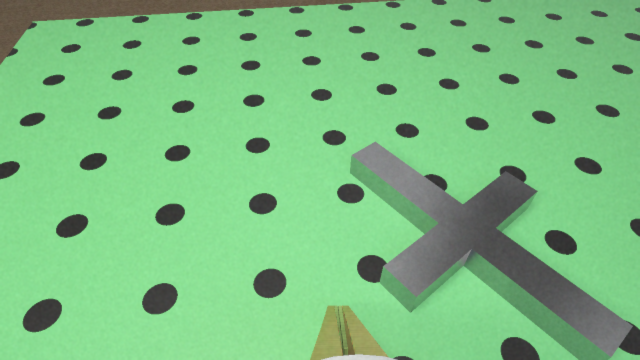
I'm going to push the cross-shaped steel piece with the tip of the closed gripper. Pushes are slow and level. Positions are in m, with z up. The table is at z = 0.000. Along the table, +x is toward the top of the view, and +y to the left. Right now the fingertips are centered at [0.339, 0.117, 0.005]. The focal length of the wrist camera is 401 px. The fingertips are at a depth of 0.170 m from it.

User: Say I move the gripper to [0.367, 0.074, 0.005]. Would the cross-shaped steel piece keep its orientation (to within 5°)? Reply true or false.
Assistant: true
